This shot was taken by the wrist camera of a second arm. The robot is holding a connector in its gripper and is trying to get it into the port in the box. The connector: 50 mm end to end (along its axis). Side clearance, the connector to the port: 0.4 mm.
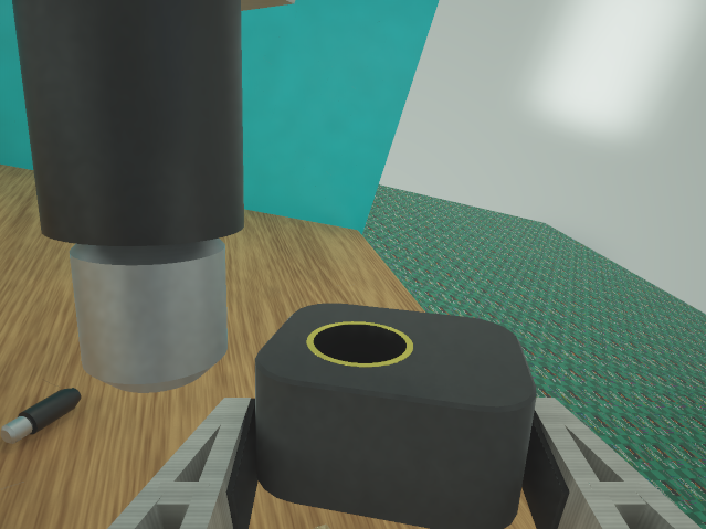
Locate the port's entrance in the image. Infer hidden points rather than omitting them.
(360, 342)
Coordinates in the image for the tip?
(159, 368)
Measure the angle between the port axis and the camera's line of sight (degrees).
66°
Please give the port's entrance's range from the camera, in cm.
6.9 cm
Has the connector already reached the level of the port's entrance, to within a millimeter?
No
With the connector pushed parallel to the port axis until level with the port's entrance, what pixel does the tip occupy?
(163, 425)
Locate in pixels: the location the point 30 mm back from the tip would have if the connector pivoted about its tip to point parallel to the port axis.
(137, 28)
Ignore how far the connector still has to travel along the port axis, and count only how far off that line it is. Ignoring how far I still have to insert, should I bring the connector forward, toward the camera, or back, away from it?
I should bring it back.
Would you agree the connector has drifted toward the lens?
Yes
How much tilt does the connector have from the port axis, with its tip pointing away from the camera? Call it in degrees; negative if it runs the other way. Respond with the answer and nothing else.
0
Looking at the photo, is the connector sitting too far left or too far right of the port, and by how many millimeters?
Too far left, 22.9 mm
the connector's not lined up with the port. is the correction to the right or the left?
to the right
